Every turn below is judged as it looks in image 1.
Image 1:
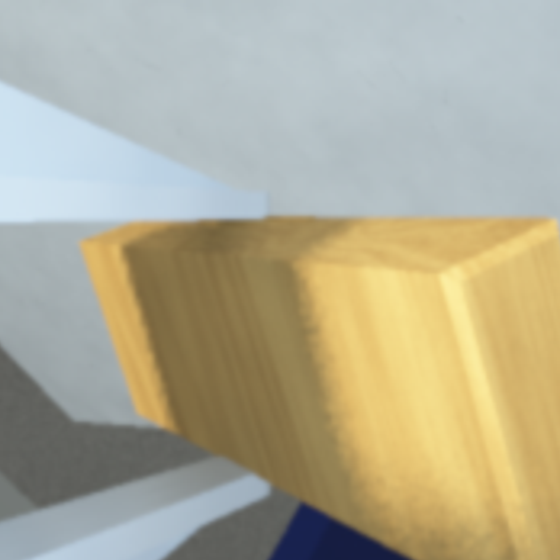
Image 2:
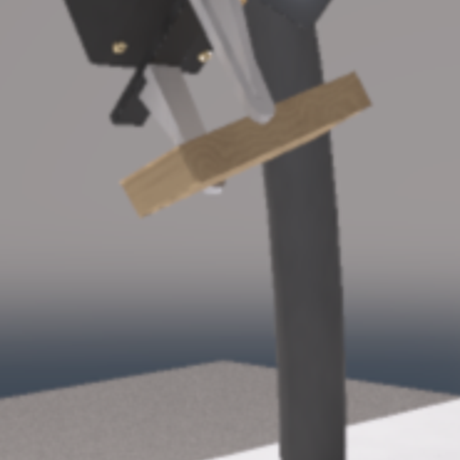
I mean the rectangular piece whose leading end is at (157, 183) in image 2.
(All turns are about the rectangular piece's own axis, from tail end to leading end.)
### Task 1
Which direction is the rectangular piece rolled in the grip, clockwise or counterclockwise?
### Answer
Counterclockwise
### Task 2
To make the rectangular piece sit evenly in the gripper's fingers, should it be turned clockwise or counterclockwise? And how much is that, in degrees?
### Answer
Clockwise, 19 degrees
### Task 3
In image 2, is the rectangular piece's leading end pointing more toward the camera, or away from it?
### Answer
Toward
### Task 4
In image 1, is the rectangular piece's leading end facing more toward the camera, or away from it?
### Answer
Away
